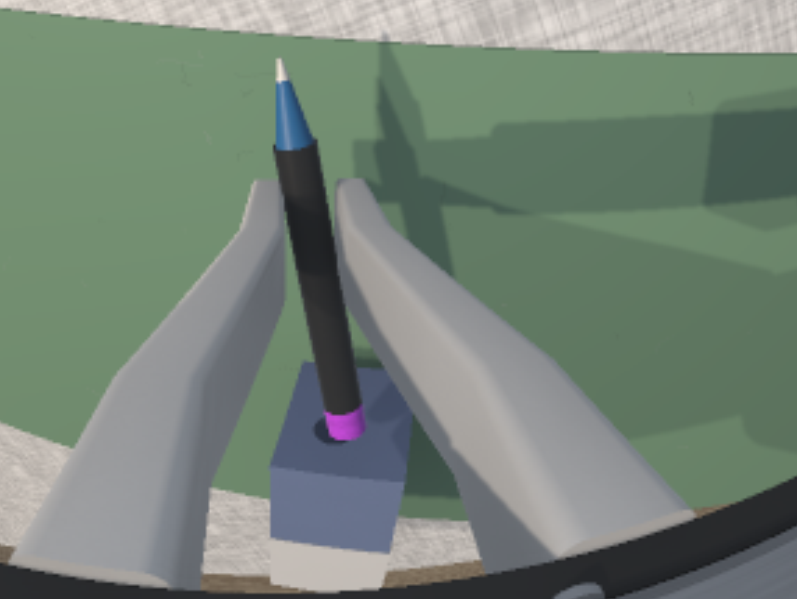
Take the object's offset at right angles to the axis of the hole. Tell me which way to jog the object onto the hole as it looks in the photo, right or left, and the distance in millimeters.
Left, 4 millimeters
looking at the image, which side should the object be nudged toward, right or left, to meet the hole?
left
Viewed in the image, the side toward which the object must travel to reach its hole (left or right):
Left
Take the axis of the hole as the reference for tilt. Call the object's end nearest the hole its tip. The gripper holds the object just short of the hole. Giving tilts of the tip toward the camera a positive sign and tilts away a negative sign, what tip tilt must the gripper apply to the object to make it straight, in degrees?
-8°
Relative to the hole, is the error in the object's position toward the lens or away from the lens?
Toward the lens
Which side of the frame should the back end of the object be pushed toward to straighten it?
Right
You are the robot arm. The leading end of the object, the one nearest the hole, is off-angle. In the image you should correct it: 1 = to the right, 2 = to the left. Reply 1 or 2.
2
